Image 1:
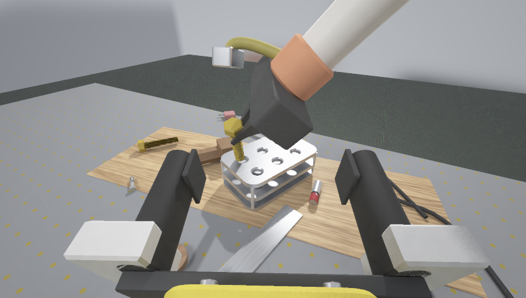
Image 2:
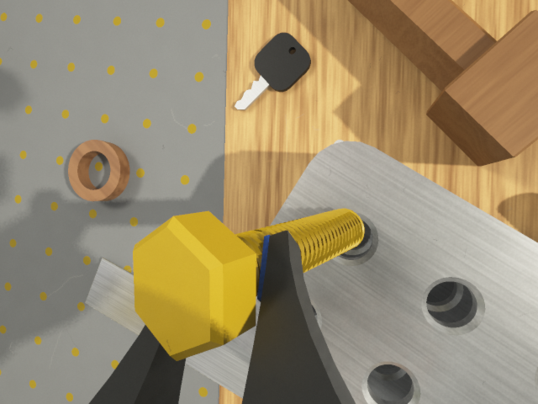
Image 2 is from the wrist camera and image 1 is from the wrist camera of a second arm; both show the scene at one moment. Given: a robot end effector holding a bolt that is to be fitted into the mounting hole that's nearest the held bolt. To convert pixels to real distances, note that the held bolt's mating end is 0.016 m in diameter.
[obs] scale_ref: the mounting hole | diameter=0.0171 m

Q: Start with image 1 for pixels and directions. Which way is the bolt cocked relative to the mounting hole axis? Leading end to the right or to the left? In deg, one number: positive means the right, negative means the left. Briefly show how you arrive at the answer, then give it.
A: Leading end at (239, 157)
50 mm back along its center line: (236, 139)
If it were straight, that would be at (238, 131)
The difference has a component of 2.6 px to the left
At about 0.67 px/mm, that's 2.6 / 0.67 = 3.9 mm
Its rear end leans asin(3.9 / 50) = 4° that way, so its leading end points to the right
=> 4
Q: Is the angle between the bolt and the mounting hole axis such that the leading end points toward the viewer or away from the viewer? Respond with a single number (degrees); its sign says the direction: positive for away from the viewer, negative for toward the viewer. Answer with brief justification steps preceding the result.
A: If it were straight, the bolt would be seen about 54° from end-on
It's seen about 34° from end-on
Its rear end leans 54 - 34 = 20° toward the viewer, so its leading end points away from the viewer
=> 20
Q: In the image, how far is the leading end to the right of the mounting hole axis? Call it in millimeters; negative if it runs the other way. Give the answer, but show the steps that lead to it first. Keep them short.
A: Leading end at (239, 157), mounting hole at (242, 159)
Gap along the axis ≈ 3.8 mm
Pushed straight in, it lands at (240, 159)
Its miss has a component of 2.7 px to the left
Scale that way ≈ 0.6 px/mm
Offset = 2.7 / 0.6 = 4.5 mm
=> -4.5
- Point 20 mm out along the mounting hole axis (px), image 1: (242, 149)
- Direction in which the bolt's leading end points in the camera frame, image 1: [0.02, 0.58, 0.82]
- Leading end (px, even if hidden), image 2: (345, 228)
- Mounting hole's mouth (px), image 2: (350, 238)
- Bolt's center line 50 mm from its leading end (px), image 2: (268, 256)
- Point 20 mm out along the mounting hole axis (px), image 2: (348, 245)
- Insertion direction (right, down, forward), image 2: [0.25, -0.01, 0.97]
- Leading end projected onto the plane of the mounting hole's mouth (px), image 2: (345, 228)
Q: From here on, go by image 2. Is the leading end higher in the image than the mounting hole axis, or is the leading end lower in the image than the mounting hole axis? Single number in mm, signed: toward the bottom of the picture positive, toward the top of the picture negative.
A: -4.1
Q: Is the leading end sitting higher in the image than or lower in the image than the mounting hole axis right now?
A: Higher
